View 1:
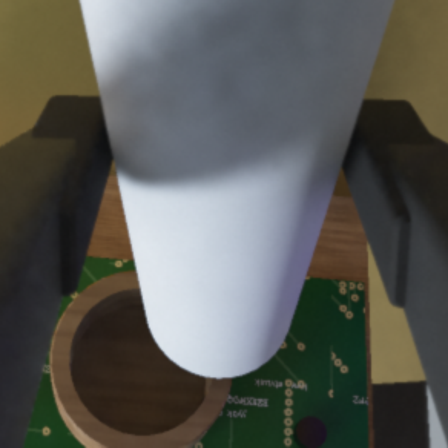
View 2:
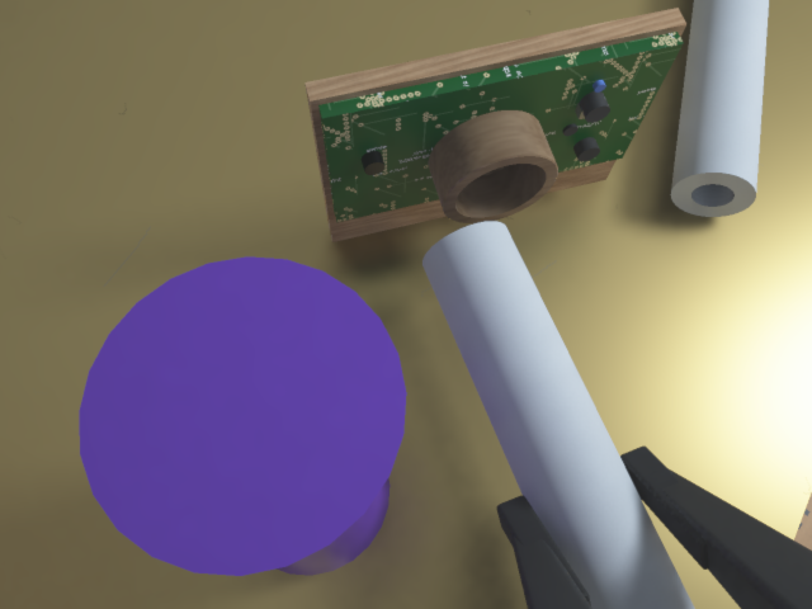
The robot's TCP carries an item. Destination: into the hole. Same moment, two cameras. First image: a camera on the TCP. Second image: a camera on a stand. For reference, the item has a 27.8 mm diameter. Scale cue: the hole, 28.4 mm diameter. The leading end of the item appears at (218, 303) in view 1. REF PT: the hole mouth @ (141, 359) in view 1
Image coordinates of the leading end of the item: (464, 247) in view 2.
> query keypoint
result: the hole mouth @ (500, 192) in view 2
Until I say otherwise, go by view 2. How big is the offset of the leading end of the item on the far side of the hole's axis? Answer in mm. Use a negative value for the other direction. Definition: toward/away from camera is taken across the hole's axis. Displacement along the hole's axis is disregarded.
6
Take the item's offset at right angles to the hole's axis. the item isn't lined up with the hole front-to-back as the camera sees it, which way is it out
back, away from the camera
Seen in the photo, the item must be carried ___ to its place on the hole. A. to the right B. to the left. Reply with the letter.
A
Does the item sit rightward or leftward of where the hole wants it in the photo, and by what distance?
Leftward, 16 mm
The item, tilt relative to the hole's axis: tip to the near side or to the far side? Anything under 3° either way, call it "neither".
neither
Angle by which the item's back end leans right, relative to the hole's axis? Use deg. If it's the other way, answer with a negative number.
6
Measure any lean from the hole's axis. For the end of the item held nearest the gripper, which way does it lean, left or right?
right
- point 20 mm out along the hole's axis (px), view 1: (146, 336)
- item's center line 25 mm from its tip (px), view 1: (220, 264)
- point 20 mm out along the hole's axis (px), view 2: (522, 250)
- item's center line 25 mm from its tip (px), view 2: (498, 319)
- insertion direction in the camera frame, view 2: [-0.26, -0.89, 0.36]
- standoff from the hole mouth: 10 mm
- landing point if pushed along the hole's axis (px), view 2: (454, 218)
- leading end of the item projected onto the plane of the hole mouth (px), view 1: (212, 316)
